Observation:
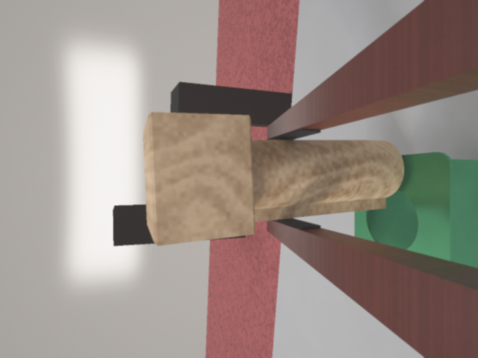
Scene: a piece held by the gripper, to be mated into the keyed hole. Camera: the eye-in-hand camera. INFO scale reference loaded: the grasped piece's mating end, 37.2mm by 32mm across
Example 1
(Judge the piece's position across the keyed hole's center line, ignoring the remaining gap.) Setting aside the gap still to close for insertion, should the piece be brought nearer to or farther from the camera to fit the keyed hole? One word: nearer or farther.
nearer
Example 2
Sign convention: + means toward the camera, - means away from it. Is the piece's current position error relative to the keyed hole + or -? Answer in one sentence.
The error is -.
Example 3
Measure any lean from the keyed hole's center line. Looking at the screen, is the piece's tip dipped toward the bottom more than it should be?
No
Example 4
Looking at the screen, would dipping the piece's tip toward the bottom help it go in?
Yes
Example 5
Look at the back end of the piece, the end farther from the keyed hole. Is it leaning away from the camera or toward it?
Toward it
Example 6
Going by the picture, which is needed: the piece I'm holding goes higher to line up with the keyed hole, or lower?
lower
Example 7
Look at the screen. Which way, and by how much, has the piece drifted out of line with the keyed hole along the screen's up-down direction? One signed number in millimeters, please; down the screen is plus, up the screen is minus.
-28 mm
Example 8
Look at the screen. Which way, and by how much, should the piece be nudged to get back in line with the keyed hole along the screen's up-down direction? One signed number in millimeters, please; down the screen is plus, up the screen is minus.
+28 mm
